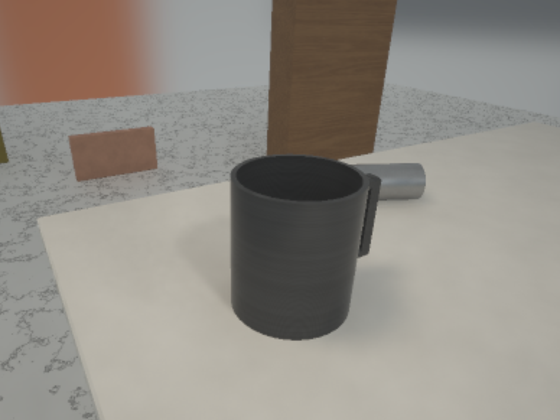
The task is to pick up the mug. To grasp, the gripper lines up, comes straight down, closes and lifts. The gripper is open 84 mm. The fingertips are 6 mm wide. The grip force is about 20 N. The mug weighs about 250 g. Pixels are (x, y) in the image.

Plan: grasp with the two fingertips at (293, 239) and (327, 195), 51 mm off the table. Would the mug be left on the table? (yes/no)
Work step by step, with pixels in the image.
Way in: clear.
The fingers overlap it by 44 mm from their tips.
Width at the pads: 3 mm
Once gripped, the pads press on it head-on.
Weight: about 250 g
Center of mass: (300, 249), 36 mm horizontally from the middle of where it's gripped
The pads can hold that.
Answer: no
